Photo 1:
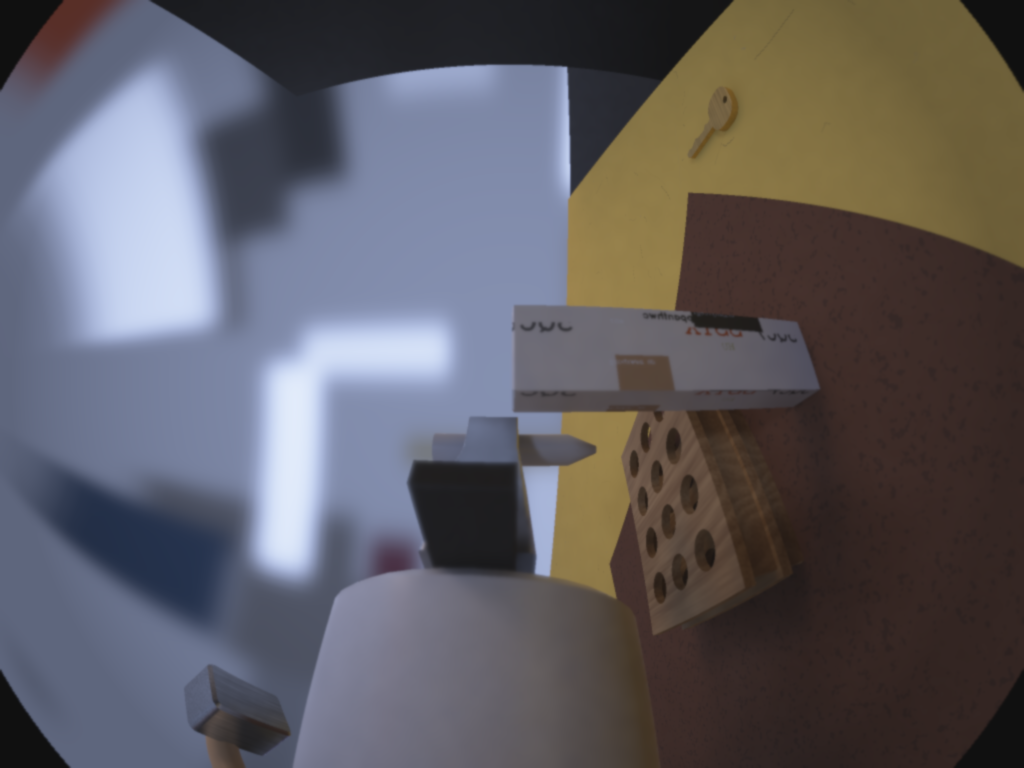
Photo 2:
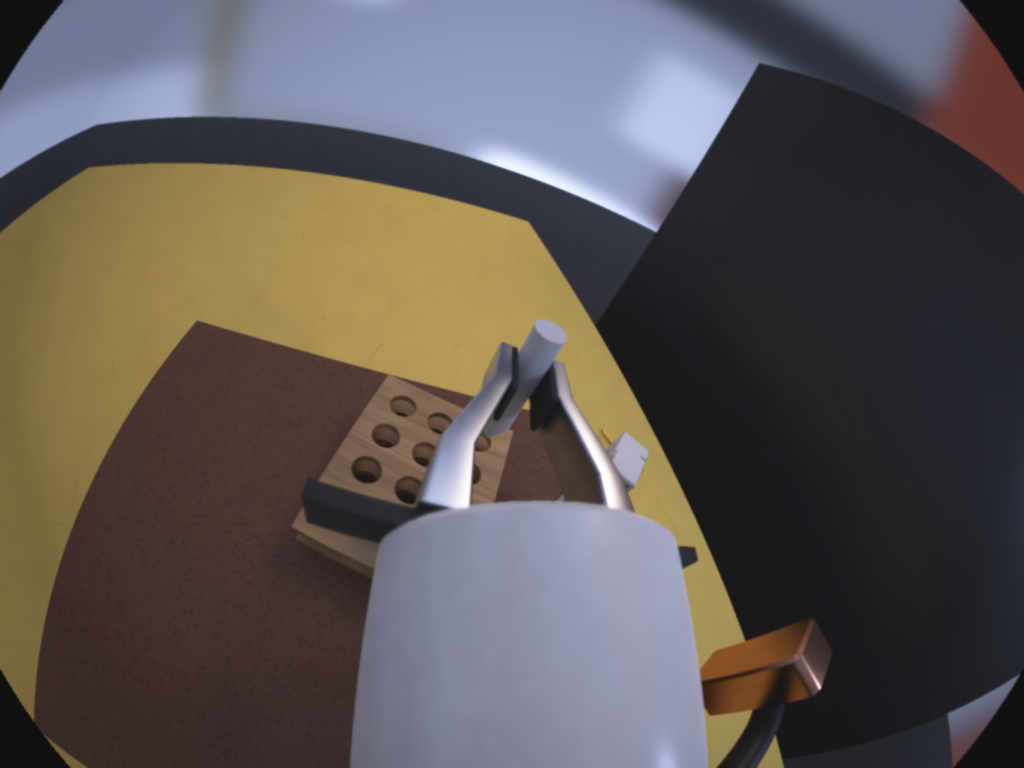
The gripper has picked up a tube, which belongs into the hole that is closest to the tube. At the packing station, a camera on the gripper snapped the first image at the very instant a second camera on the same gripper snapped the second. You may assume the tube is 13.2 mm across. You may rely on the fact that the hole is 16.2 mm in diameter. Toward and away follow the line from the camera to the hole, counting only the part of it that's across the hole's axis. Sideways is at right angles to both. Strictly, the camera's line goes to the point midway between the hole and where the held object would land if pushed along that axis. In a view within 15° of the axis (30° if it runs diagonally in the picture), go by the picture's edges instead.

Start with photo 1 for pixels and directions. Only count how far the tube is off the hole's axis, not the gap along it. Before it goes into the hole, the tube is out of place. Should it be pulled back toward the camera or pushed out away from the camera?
Pulled back

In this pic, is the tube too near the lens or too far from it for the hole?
Too far

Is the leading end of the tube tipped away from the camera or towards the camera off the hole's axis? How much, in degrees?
away, 0.2°

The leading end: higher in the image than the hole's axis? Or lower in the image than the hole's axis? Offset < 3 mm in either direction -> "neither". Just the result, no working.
neither

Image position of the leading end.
[595, 449]

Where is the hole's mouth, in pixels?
[673, 446]

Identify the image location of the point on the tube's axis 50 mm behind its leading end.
[474, 449]

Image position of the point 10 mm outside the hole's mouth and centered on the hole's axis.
[652, 447]

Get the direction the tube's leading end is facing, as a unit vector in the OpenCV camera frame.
[1.00, 0.01, 0.00]

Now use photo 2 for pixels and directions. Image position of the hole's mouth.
[467, 472]

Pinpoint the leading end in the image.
[487, 435]

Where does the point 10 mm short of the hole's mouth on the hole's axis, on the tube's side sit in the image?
[472, 463]

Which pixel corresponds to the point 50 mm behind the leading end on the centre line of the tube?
[532, 361]

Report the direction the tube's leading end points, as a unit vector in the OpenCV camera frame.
[-0.39, 0.67, 0.63]

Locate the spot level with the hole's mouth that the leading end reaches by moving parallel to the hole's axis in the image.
[466, 471]

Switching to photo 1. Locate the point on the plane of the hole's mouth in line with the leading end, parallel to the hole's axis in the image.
[672, 446]
